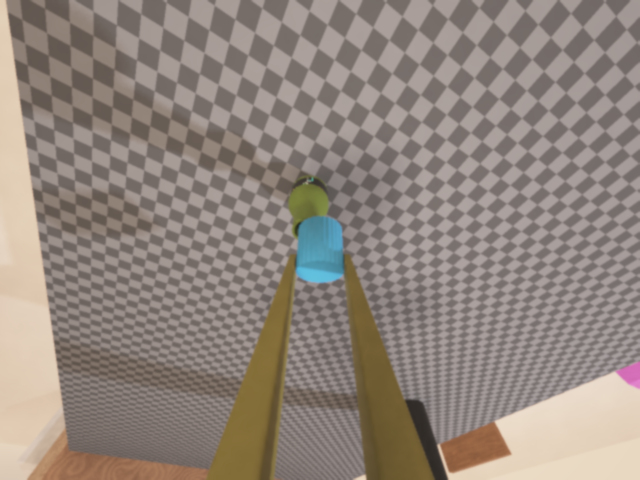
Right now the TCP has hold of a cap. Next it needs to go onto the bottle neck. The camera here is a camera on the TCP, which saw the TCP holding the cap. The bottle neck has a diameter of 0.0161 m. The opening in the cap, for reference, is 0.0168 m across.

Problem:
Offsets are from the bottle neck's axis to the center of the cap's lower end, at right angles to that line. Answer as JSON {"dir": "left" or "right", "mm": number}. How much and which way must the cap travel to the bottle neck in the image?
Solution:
{"dir": "left", "mm": 8}
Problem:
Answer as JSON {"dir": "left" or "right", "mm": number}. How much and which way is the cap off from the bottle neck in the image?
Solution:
{"dir": "right", "mm": 8}
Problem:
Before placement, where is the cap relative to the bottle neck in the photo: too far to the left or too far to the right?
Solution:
It's too far to the right.
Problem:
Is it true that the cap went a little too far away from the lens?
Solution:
No
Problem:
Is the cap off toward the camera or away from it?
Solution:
toward
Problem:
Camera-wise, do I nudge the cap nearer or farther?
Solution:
farther
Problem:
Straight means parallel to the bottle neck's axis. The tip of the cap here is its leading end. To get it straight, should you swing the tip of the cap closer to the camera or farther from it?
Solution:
farther
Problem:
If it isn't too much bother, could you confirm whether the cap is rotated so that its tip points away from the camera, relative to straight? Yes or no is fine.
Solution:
No
